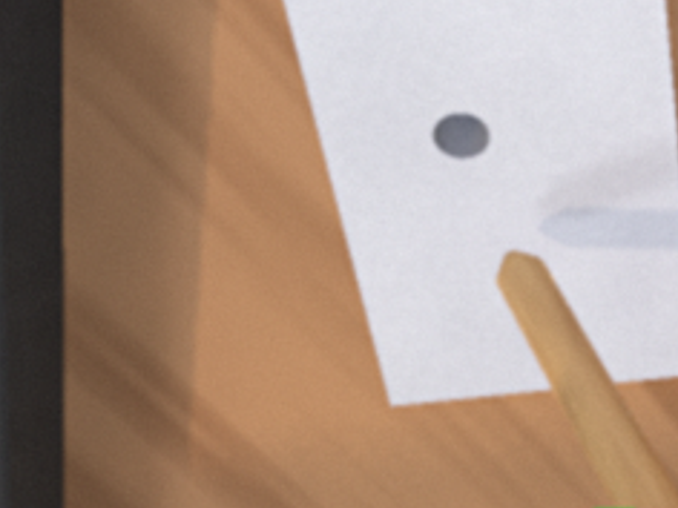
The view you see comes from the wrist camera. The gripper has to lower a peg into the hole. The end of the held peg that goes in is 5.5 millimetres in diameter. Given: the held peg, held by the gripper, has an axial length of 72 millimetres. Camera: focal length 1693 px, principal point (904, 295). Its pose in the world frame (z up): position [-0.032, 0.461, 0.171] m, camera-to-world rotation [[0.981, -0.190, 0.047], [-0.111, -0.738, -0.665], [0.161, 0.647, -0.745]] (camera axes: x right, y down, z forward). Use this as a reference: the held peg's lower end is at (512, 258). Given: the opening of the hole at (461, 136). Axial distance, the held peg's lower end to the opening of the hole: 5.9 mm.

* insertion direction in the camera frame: [-0.16, -0.65, 0.75]
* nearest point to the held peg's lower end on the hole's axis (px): (459, 170)
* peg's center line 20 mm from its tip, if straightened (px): (509, 388)
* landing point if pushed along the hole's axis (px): (512, 223)
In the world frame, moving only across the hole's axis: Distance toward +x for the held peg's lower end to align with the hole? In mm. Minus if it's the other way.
-2
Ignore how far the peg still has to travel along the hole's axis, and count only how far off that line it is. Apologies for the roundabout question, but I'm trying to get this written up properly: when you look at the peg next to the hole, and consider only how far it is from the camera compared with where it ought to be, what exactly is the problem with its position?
It's too far from the camera
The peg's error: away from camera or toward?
Away from the camera.
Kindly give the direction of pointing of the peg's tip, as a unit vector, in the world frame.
[-0.32, 0.02, -0.95]
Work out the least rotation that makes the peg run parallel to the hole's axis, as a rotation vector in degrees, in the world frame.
[-1, -18, 0]
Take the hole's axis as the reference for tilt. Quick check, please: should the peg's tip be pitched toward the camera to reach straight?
Yes
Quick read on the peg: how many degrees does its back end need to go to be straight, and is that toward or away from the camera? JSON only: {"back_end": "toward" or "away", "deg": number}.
{"back_end": "away", "deg": 4}
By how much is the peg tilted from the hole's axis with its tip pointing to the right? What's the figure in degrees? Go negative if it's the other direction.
-18
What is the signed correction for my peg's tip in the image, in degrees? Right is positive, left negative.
18°
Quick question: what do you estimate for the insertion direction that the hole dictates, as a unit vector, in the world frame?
[0.00, 0.00, -1.00]
